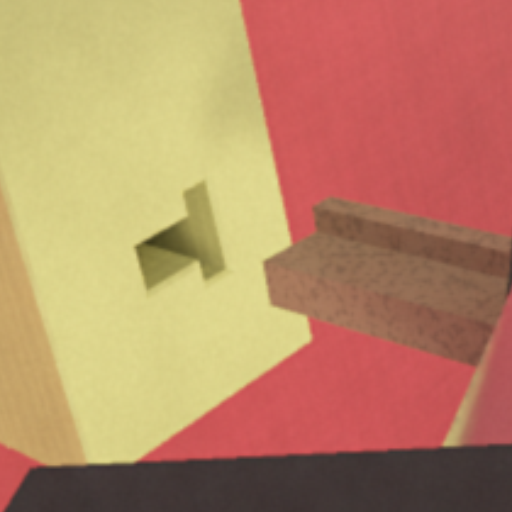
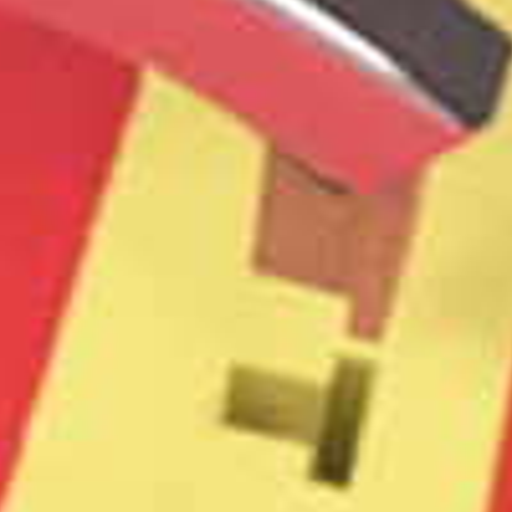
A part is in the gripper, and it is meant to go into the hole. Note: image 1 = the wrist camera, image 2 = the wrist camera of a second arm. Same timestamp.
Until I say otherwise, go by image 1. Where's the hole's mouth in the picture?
(182, 247)
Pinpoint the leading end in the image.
(299, 261)
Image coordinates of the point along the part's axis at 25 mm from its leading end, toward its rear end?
(462, 305)
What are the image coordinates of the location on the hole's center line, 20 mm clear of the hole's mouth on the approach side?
(290, 279)
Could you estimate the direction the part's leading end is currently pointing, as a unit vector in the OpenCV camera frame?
[-0.75, -0.21, 0.62]
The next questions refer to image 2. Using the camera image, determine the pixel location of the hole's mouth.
(292, 405)
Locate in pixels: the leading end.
(328, 267)
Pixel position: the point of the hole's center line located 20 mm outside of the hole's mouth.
(308, 288)
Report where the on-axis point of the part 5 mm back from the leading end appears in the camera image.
(333, 235)
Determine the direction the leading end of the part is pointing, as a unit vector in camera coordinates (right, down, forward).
[-0.10, 0.65, 0.75]
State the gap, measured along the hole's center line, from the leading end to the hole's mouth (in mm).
20.8 mm
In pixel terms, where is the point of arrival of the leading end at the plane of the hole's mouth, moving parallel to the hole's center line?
(311, 389)
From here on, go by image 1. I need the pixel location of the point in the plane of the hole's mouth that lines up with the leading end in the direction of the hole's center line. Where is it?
(185, 229)
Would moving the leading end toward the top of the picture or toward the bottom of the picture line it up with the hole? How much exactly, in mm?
down, 2.3 mm
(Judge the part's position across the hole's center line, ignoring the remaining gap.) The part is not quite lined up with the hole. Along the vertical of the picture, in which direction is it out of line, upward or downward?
Upward
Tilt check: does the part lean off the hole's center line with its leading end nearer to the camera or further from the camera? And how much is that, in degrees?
0°
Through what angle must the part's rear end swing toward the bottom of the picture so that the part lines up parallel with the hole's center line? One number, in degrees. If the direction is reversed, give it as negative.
1
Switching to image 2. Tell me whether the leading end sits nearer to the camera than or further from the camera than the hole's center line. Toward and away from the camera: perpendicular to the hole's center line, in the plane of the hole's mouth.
further
